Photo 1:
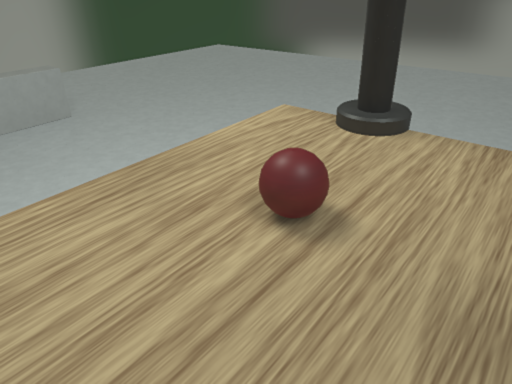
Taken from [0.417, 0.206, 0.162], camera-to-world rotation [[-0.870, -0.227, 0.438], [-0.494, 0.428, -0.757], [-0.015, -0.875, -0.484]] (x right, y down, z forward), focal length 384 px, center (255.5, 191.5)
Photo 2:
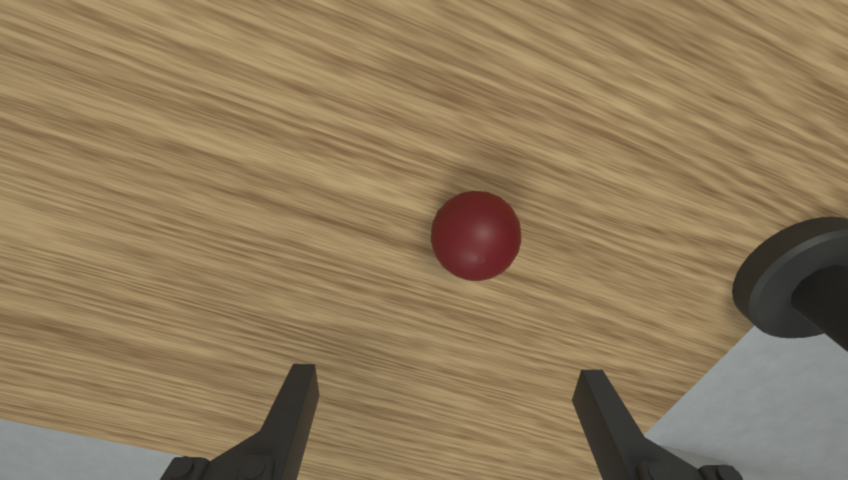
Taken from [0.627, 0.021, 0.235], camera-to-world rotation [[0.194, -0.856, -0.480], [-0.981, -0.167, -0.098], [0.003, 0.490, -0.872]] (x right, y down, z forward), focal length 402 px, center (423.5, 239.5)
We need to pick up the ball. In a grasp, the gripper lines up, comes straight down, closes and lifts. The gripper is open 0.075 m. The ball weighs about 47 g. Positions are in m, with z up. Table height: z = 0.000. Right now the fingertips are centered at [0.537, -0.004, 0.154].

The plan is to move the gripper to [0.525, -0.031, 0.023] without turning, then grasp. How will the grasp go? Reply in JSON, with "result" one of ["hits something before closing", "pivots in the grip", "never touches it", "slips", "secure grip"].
{"result": "secure grip"}

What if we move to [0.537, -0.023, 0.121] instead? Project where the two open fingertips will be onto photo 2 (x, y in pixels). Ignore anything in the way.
[389, 315] and [593, 319]

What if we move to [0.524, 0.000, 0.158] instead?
[295, 421] and [548, 425]

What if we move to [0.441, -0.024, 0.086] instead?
[369, 406] and [503, 409]

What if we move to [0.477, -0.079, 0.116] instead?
[491, 426] and [652, 429]

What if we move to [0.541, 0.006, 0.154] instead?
[281, 368] and [547, 373]

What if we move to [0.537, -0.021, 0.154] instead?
[374, 388] and [628, 393]

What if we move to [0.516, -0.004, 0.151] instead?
[315, 417] and [547, 421]

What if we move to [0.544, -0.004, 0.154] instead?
[319, 365] and [584, 370]
